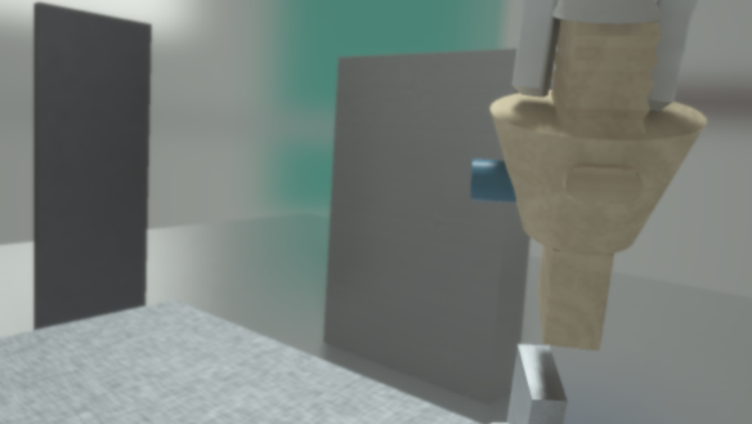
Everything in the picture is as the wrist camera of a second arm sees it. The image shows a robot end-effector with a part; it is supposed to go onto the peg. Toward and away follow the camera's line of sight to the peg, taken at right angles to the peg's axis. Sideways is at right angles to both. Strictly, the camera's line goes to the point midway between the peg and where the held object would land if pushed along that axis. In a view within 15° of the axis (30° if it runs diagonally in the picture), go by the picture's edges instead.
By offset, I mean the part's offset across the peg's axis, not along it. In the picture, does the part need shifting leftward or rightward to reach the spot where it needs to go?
It needs shifting leftward.

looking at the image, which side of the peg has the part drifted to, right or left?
right

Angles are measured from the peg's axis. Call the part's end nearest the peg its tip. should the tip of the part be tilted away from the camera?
yes

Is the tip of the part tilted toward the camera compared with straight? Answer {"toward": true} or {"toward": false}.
{"toward": true}

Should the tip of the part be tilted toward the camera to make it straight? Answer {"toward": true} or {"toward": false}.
{"toward": false}

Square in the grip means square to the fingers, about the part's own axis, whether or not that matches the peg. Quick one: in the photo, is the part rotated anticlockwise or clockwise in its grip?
It's rotated anticlockwise in its grip.

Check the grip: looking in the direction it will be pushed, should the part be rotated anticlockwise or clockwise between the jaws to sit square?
It should be rotated clockwise between the jaws.

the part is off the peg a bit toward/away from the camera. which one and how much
away, 5.3 mm

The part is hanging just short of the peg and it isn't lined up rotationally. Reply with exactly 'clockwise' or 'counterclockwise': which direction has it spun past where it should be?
clockwise

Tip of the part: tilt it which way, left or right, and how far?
3° to the left

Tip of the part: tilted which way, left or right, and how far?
3° to the right

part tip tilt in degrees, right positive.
3
